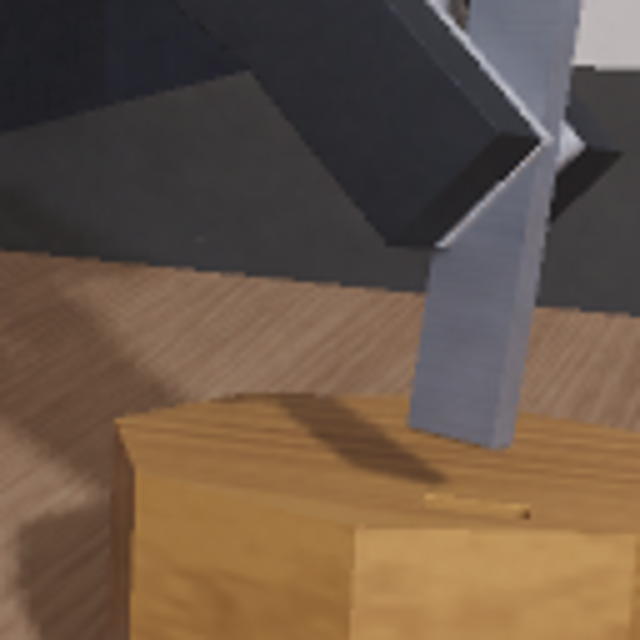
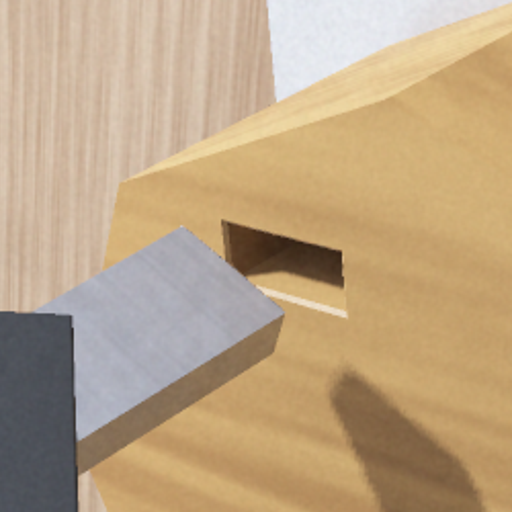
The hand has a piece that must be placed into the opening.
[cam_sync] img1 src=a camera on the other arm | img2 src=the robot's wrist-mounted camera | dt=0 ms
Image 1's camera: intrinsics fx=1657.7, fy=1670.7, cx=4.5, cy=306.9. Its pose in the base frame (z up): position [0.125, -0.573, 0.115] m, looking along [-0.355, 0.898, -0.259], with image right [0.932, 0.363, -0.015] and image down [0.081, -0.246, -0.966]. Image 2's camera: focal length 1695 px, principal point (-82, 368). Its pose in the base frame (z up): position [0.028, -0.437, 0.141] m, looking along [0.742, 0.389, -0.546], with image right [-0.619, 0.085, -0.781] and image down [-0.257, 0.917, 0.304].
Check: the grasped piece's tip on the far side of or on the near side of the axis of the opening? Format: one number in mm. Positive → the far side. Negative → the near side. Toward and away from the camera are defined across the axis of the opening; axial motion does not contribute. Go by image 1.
-2
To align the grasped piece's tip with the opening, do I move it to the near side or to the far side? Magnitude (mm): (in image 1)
far side, 2 mm
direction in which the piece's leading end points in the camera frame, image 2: [0.79, -0.45, 0.41]
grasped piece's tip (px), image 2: (233, 285)
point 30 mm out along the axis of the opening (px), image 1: (493, 240)
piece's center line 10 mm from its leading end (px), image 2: (133, 345)
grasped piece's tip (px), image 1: (457, 441)
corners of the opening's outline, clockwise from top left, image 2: (224, 224), (338, 253), (343, 313), (230, 280)
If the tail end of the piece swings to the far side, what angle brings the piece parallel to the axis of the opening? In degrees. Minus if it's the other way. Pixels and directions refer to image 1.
-3
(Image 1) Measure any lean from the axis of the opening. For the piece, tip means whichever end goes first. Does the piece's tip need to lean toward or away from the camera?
It needs to lean away from the camera.
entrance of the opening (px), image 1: (474, 506)
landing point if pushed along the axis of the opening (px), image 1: (453, 508)
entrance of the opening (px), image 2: (282, 267)
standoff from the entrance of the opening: 8 mm
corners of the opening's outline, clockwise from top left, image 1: (426, 494), (527, 507), (524, 517), (420, 505)
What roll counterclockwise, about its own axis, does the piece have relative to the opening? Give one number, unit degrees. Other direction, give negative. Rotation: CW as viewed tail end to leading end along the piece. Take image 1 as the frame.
-25
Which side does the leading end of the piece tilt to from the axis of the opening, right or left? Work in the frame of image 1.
left
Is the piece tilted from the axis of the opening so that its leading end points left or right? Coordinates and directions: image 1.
left
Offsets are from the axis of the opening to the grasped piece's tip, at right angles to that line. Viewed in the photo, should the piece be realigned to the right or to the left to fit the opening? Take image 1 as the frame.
Right
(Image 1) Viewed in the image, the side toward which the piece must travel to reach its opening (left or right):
Right
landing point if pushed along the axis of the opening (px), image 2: (301, 246)
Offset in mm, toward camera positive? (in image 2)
3 mm
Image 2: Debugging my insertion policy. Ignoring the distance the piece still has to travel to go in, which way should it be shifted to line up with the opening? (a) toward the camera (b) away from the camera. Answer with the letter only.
b
